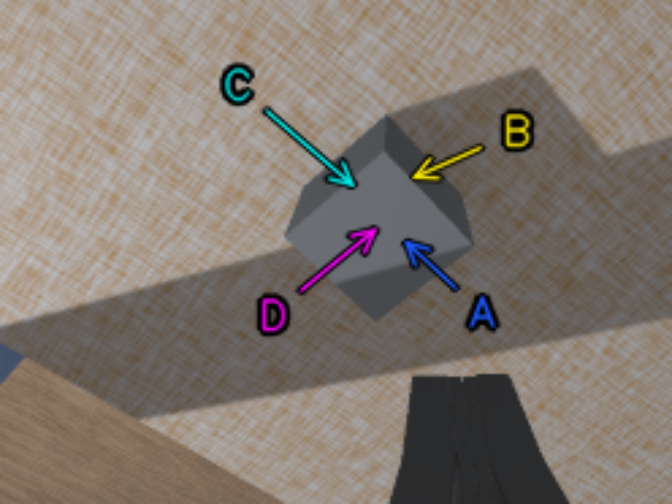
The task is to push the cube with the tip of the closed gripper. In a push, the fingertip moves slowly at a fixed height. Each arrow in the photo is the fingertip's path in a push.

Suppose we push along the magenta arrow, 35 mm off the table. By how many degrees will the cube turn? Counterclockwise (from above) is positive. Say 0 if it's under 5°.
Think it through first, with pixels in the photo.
The push goes from (301, 290) to (374, 230).
In the photo, it goes mostly right.
The center of mass is at (381, 214). Projected to the push's height, it's at (380, 224).
The push's line passes through the center of mass.
Pushing right, through the center of mass, slides it with almost no turn.
Answer: 0
